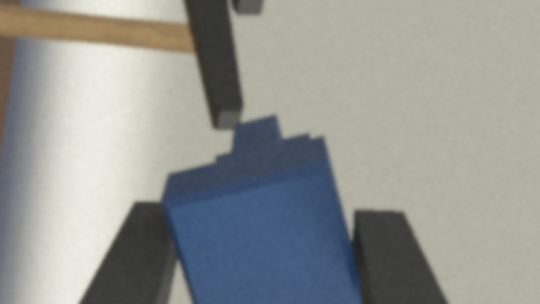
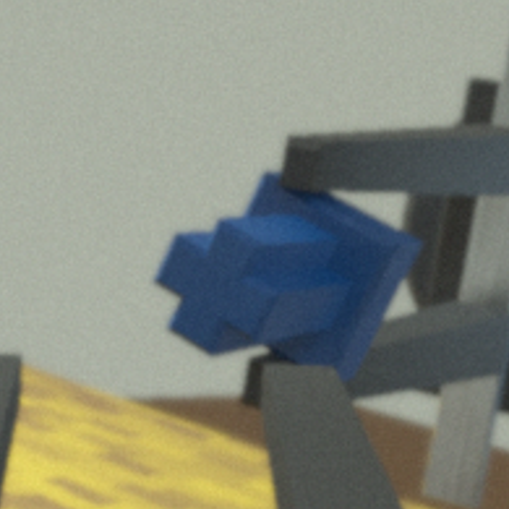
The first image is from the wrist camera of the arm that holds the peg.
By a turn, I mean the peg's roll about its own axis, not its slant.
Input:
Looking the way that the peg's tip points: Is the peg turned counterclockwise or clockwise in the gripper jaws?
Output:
counterclockwise

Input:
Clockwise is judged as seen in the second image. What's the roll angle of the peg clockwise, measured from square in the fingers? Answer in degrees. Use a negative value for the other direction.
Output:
+17

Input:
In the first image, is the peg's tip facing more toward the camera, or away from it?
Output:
away

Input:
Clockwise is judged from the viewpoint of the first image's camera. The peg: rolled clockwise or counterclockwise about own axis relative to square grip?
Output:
counterclockwise
